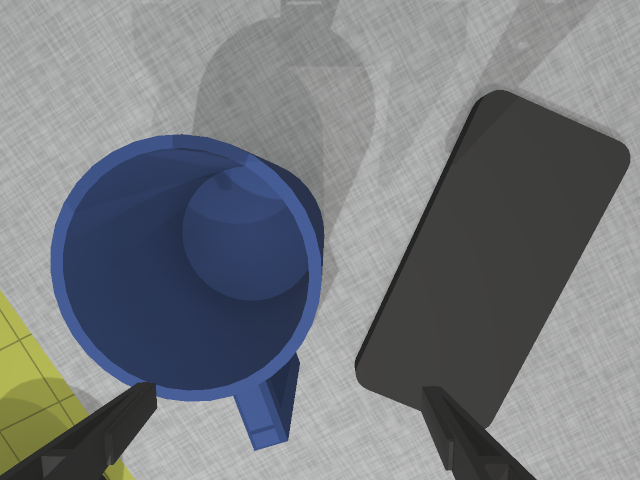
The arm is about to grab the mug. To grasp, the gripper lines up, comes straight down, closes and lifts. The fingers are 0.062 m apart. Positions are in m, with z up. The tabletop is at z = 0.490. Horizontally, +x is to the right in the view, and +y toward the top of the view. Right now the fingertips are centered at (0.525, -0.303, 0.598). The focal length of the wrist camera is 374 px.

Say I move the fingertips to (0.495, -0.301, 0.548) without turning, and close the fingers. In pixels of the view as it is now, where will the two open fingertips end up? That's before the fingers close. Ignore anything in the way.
(135, 313) and (304, 315)

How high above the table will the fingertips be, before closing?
0.058 m

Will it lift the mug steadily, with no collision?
No
